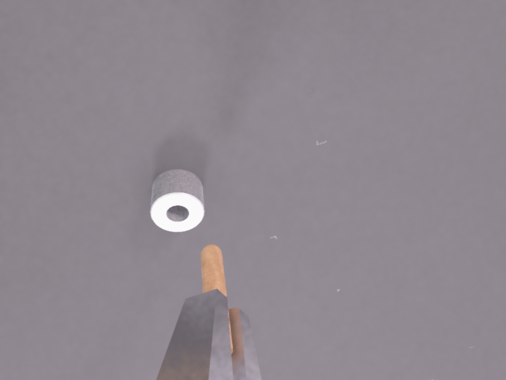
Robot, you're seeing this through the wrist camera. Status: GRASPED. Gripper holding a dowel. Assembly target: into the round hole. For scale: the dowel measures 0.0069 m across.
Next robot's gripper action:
Shift the dowel 10.4 mm left and 5.6 mm to the near side. Then guide it straight in.

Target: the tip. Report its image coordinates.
[210, 247]

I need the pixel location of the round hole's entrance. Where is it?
[177, 213]

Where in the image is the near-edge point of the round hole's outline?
[177, 205]

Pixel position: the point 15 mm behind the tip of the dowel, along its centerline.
[214, 284]

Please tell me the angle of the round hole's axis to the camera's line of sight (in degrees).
43 deg

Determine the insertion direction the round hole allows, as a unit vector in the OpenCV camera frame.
[-0.15, -0.64, 0.76]

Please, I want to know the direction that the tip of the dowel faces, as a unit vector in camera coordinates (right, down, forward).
[-0.15, -0.64, 0.76]

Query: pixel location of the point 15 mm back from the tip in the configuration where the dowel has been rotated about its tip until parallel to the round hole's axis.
[214, 284]

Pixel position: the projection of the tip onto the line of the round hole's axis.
[177, 237]

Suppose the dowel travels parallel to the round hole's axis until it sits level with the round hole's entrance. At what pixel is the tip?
[208, 223]

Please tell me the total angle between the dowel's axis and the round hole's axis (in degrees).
0 deg
